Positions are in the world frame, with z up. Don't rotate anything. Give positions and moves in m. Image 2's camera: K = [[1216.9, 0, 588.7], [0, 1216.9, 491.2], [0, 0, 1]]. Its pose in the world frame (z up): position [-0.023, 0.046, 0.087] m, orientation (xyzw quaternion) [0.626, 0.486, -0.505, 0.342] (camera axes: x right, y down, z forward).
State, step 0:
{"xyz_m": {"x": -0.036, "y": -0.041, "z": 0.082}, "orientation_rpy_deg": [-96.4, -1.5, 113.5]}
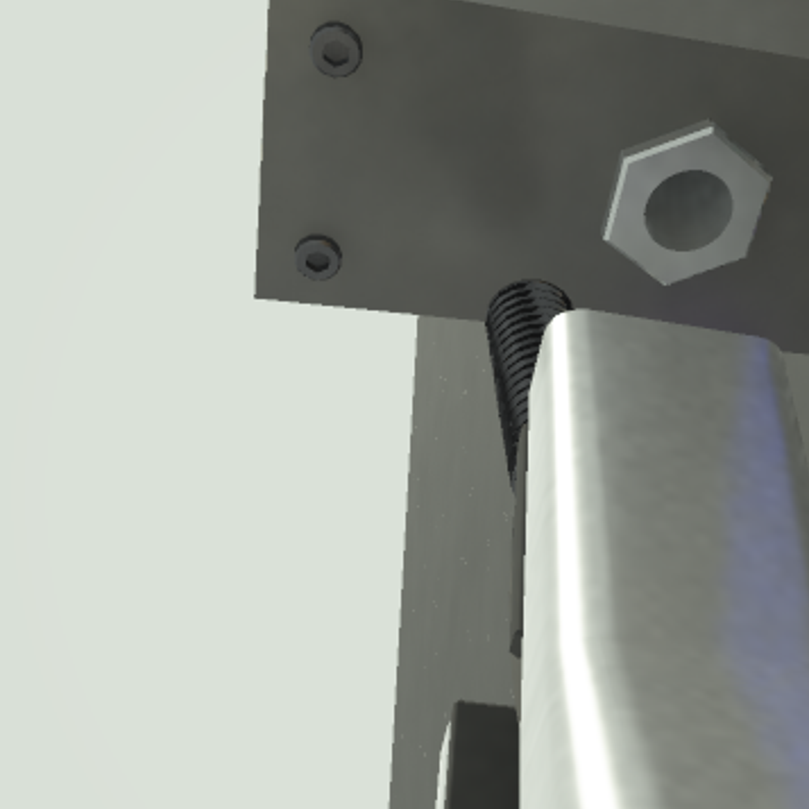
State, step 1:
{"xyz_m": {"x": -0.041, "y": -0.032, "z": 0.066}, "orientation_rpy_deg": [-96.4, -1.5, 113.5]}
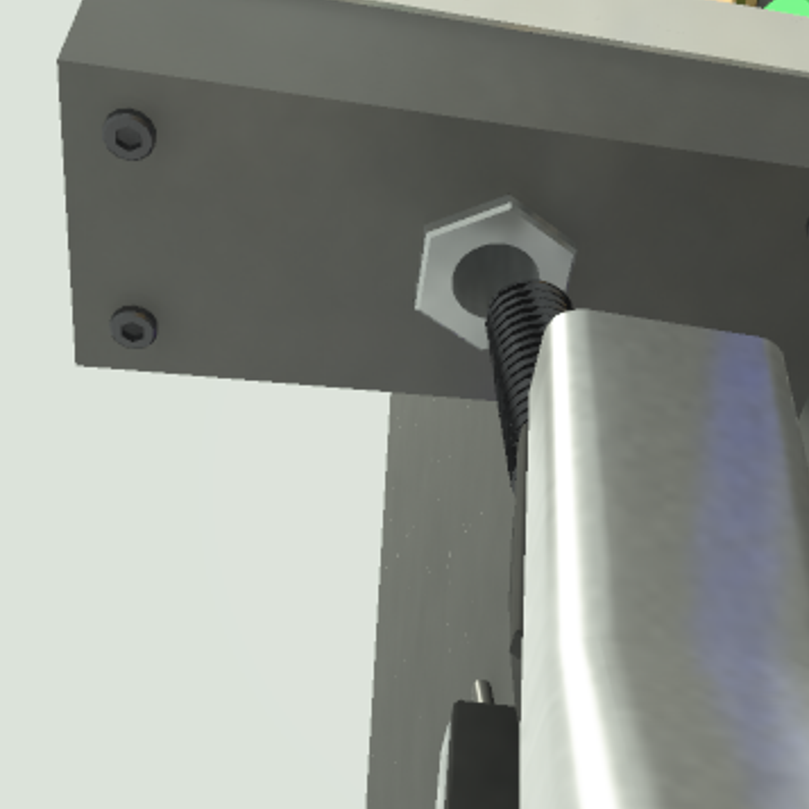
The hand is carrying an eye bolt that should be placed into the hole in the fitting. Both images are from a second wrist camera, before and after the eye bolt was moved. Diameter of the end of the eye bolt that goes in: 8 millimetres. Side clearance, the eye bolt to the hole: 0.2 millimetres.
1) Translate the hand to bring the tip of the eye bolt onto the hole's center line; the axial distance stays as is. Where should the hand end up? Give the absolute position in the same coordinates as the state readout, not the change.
{"x": -0.039, "y": -0.035, "z": 0.067}
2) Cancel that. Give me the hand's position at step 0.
{"x": -0.036, "y": -0.041, "z": 0.082}
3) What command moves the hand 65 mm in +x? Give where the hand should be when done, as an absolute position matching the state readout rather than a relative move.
{"x": 0.024, "y": -0.032, "z": 0.066}
